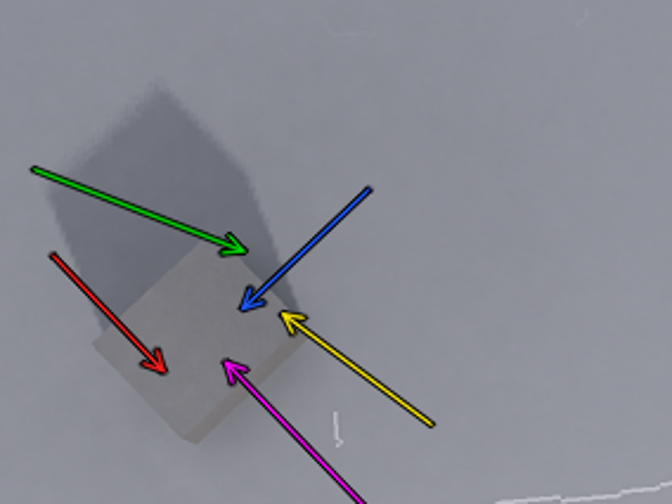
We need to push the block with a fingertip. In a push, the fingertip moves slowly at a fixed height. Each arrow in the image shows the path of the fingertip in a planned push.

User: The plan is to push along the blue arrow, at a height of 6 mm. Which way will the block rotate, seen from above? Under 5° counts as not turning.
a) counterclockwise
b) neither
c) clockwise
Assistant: b
